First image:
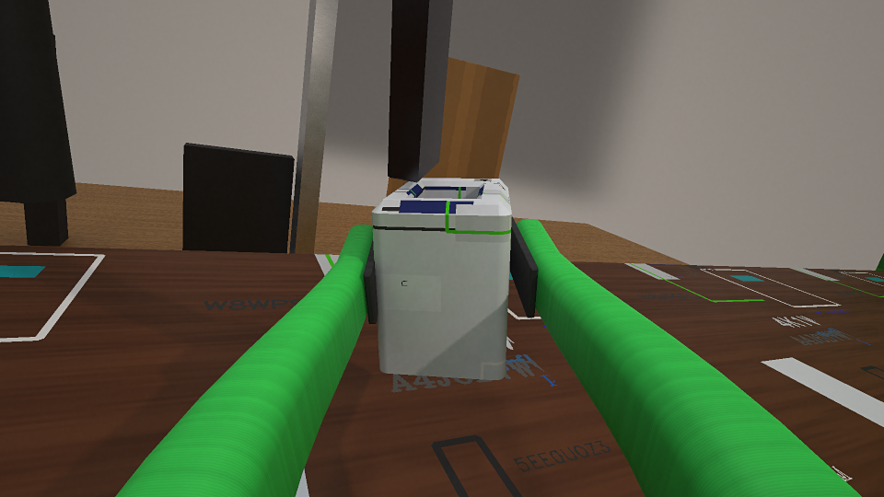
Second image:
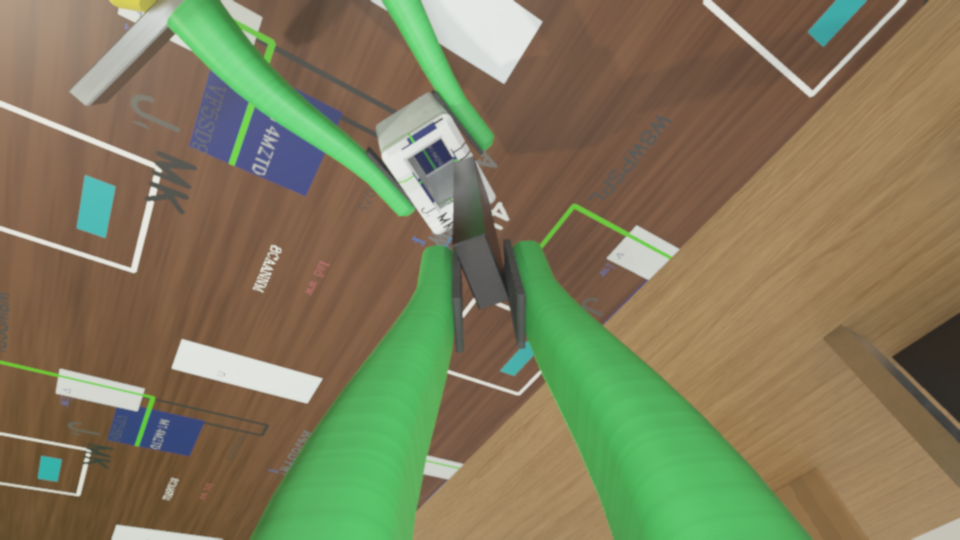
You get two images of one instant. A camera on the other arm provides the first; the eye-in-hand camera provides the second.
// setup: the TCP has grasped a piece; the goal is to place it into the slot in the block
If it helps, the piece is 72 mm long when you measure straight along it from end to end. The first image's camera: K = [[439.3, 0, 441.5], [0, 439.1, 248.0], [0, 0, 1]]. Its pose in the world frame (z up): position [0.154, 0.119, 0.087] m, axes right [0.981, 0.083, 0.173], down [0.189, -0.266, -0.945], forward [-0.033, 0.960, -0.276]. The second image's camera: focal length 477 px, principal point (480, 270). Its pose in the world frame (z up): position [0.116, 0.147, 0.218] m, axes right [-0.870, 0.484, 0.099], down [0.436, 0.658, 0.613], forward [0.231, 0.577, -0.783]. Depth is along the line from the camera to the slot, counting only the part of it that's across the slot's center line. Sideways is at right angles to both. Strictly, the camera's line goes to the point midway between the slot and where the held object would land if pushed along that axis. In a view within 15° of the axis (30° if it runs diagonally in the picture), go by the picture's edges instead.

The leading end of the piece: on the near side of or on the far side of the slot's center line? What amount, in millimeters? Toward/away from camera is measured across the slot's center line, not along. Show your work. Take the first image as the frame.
The first image: leading end at (414, 170), slot at (447, 188)
The second image: leading end at (471, 180), slot at (441, 176)
Let g be the gap along the axis, d the offset away from the first image's camera, and s the offset to the right in the first image
s ≈ -7.0 mm
In the first image it looks 4.1 mm out along the axis: 0.99 g + 0.15 d + 0.01 s = 4.1
In the second image it looks 5.6 mm out along the axis: 0.39 g + 0.9 d + 0.22 s = 5.6
Solving: g = 3.2 mm, d = 6.5 mm
=> 6.5 mm to the far side
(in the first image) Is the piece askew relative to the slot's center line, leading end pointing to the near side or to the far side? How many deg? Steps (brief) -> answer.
If it were straight, the piece would be seen about 84° from end-on
It's seen about 71° from end-on
Its back end leans 84 - 71 = 13° to the near side, so its leading end points to the far side
=> 13° to the far side
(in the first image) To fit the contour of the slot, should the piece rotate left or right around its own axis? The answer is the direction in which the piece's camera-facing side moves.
right
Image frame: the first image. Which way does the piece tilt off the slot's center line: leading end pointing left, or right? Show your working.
Leading end at (414, 170)
30 mm back along its center line: (423, 19)
If it were straight, that would be at (411, 21)
The difference has a component of 12.9 px right
At about 5.08 px/mm, that's 12.9 / 5.08 = 2.5 mm
Its back end leans asin(2.5 / 30) = 5° that way, so its leading end points left
=> left
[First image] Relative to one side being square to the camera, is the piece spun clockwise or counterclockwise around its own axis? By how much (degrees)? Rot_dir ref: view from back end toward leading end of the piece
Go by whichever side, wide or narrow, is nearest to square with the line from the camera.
19° clockwise
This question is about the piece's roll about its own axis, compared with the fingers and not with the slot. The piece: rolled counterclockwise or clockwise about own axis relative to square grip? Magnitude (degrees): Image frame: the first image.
18° counterclockwise
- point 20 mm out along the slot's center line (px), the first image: (447, 88)
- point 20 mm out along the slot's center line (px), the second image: (453, 200)
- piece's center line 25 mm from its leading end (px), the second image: (474, 202)
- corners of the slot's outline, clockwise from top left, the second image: (407, 160), (442, 138), (473, 191), (440, 210)
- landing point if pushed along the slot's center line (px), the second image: (469, 177)
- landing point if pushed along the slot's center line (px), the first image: (415, 184)
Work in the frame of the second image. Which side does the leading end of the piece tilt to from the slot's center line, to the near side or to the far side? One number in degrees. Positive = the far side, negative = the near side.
12
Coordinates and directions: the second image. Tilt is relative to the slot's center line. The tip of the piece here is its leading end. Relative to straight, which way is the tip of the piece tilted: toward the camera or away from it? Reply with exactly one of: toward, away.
away
